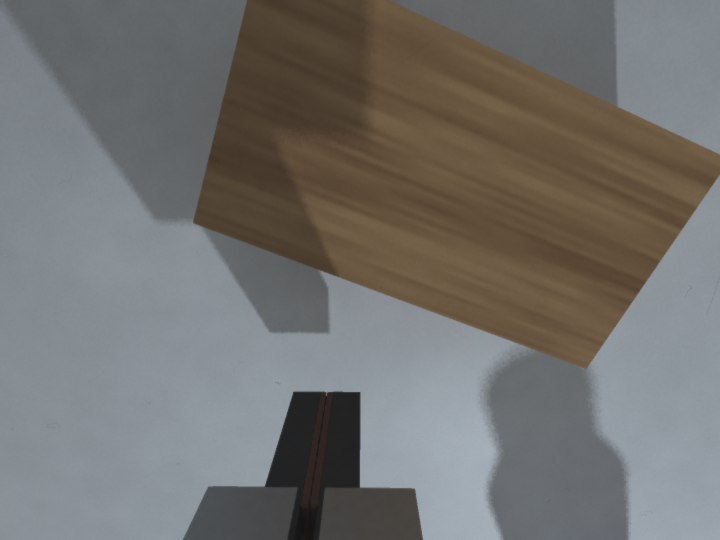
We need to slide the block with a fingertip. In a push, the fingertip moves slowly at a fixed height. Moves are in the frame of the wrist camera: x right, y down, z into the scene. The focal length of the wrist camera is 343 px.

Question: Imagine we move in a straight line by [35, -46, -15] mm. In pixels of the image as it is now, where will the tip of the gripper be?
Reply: [464, 250]

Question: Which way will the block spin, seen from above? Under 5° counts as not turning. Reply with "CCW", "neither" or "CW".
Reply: CCW

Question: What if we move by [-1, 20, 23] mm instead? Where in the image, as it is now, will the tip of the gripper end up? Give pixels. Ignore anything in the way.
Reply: [330, 442]

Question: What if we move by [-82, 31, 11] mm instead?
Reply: [76, 493]
